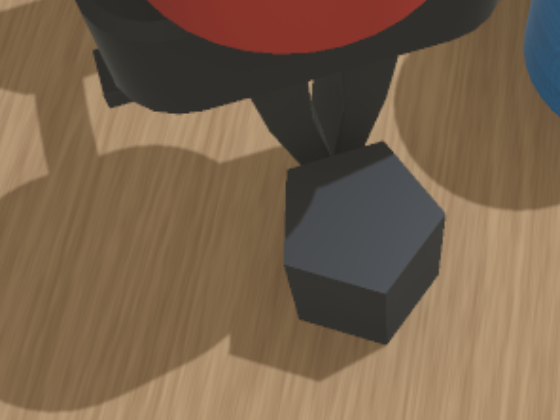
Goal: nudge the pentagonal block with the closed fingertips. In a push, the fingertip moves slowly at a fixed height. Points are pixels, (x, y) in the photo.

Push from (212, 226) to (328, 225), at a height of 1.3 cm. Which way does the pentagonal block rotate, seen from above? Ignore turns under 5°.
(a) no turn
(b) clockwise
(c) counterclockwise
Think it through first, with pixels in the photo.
In the photo, it goes mostly right.
The center of mass is at (359, 247). Projected to the push's height, it's at (360, 259).
The push's line passes above the center of mass.
Pushing right, above the center of mass, turns it clockwise.
Answer: b
